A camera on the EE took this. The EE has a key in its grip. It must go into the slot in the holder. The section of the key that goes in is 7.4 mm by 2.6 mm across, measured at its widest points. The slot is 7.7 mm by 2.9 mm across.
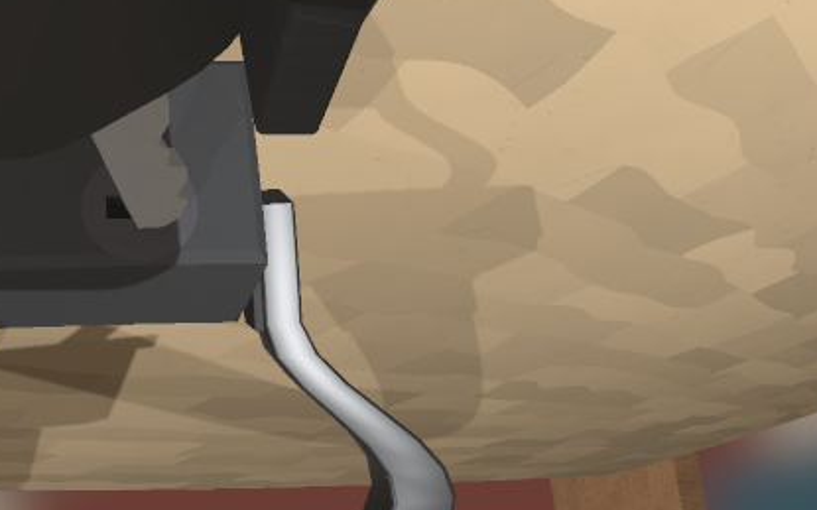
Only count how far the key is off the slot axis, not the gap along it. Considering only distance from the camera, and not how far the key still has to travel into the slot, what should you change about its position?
Move it farther from the camera

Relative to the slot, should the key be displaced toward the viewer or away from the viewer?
Away from the viewer

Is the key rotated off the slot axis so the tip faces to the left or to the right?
right

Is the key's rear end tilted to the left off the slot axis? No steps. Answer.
yes

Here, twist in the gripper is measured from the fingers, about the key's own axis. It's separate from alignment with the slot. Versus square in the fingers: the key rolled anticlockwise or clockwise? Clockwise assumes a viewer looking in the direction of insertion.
anticlockwise

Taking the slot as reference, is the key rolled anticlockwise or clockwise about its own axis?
anticlockwise

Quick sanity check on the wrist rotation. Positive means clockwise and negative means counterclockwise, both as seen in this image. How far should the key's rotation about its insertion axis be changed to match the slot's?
26°
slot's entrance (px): (139, 206)
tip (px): (166, 212)
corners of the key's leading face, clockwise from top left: (152, 208), (169, 199), (180, 217), (163, 226)
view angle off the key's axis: 24°
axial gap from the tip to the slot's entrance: 2 mm
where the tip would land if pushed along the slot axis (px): (165, 219)
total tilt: 11°
